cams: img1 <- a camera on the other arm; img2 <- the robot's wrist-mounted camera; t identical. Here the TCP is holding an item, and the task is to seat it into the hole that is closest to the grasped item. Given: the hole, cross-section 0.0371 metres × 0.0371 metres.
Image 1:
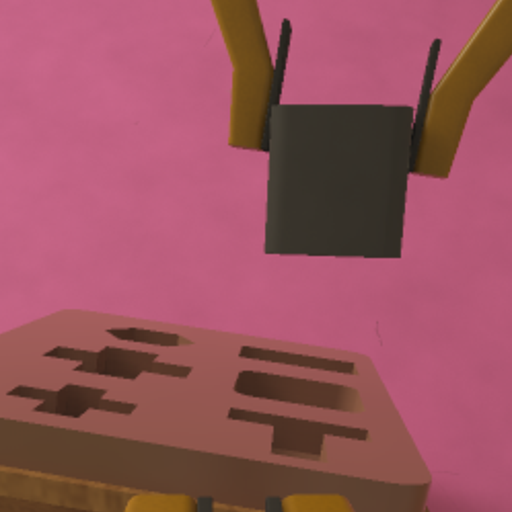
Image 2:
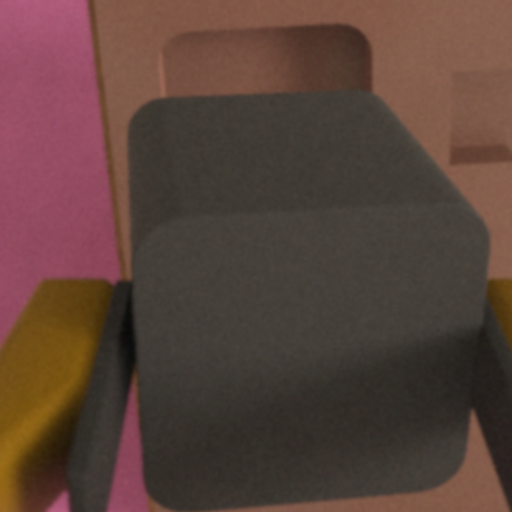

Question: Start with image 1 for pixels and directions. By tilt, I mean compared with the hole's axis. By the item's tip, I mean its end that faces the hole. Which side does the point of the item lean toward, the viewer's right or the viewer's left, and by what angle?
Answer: The viewer's right, 6°
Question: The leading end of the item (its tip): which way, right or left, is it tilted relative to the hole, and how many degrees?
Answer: Right, 6°
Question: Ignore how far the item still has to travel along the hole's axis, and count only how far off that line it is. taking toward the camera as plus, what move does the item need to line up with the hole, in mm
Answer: -1.9 mm
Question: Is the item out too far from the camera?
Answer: No
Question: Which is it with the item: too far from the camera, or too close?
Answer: Too close to the camera, 1.9 mm.
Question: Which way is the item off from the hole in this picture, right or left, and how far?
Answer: Right, 2.6 mm
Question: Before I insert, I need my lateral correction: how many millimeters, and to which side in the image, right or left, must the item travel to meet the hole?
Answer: 2.6 mm, left
